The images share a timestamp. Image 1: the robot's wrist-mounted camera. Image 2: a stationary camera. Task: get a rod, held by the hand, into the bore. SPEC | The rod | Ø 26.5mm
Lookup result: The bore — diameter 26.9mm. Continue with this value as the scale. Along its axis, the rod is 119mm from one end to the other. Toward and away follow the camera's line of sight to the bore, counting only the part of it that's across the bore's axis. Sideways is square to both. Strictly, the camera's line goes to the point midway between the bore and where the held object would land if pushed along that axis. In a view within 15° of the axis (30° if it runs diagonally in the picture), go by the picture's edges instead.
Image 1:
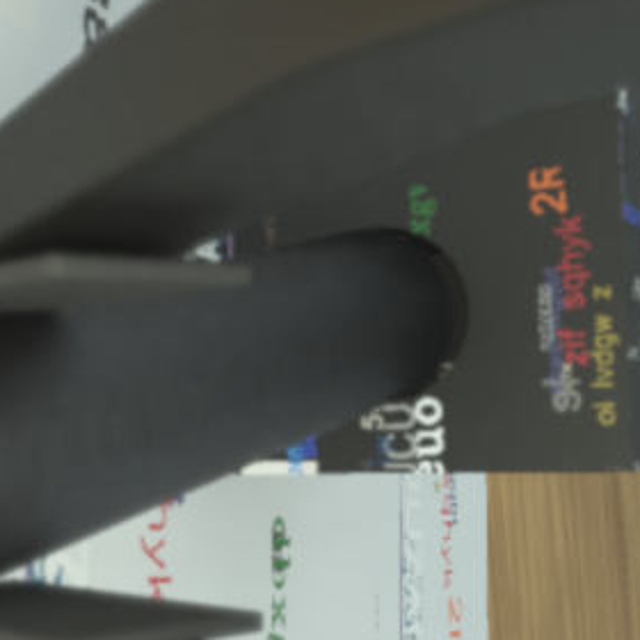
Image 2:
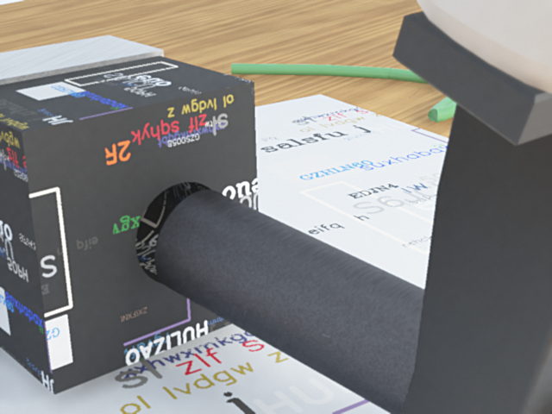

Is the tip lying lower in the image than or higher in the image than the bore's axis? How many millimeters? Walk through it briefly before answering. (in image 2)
Tip at [188, 237], bore at [182, 234]
Gap along the axis ≈ 2.8 mm
Pushed straight in, it lands at [182, 233]
Its miss has a component of 0.1 px toward the top of the picture
Scale that way ≈ 4.02 px/mm
Offset = 0.1 / 4.02 = 0.0 mm
=> 0.0 mm
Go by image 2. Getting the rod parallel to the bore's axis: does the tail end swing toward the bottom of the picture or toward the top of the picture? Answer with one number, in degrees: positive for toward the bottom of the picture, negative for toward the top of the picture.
0
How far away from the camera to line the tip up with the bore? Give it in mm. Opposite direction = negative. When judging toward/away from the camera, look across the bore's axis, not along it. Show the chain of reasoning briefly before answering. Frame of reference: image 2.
Image 2: tip at [188, 237], bore at [182, 234]
Image 1: tip at [373, 314], bore at [379, 315]
Let g be the gap along the axis, d the offset away from image 2's camera, and s the offset downward in image 2
s ≈ 0.0 mm
In image 2 it looks 1.7 mm out along the axis: 0.63 g + 0.78 d = 1.7
In image 1 it looks 0.0 mm across the axis (down is positive): 0.89 d - 0.45 s = 0.0
Solving: g = 2.7 mm, d = 0.0 mm
=> 0.0
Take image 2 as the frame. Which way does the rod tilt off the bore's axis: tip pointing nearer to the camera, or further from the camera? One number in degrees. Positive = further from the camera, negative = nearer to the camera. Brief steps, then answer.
If it were straight, the rod would be seen about 39° from end-on
It's seen about 53° from end-on
Its tail end leans 53 - 39 = 14° further from the camera, so its tip points nearer to the camera
=> -14
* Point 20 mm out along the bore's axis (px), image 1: [333, 309]
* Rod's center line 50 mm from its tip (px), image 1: [189, 376]
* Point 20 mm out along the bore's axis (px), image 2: [230, 258]
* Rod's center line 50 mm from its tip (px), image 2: [351, 321]
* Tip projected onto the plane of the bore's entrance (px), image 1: [379, 315]
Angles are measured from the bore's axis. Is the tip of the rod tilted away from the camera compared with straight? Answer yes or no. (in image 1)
no
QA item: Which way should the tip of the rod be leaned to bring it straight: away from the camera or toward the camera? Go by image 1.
The tip should be leaned 6° away from the camera.
